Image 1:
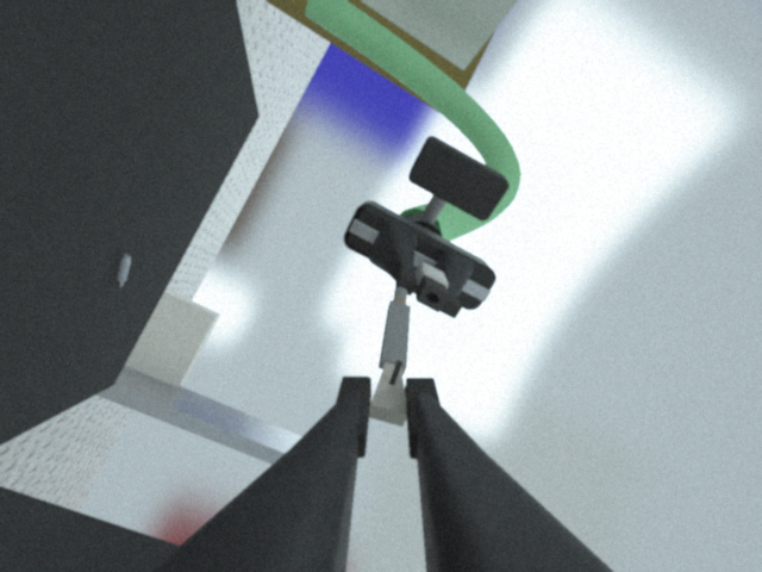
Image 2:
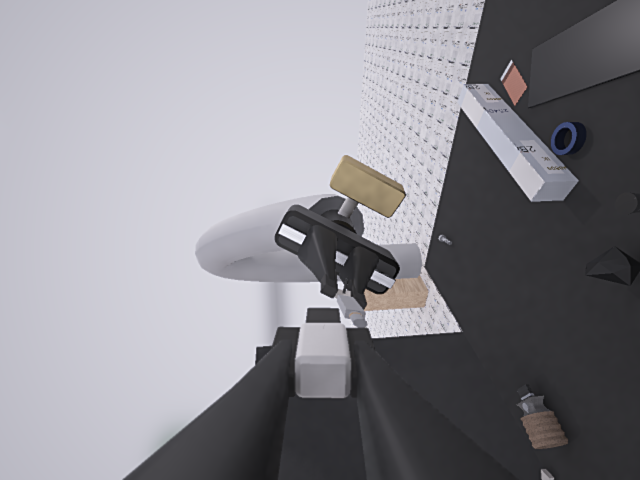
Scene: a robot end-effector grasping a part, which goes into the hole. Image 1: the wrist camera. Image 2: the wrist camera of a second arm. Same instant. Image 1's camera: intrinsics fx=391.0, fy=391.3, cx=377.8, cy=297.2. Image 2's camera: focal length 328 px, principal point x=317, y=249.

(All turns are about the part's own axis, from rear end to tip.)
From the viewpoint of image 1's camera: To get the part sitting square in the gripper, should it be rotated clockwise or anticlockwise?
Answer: Anticlockwise
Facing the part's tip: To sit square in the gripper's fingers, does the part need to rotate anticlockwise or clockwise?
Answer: Clockwise
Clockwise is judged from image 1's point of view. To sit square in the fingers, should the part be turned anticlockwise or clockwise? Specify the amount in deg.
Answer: Anticlockwise, 15 deg
